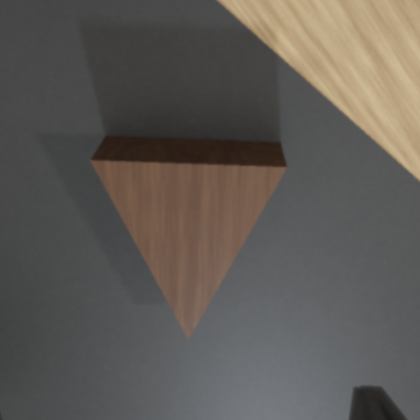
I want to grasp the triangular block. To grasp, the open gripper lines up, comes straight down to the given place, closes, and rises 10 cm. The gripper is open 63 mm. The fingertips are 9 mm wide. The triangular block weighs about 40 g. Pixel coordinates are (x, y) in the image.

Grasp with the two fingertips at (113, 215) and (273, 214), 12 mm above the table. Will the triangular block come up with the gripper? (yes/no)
yes
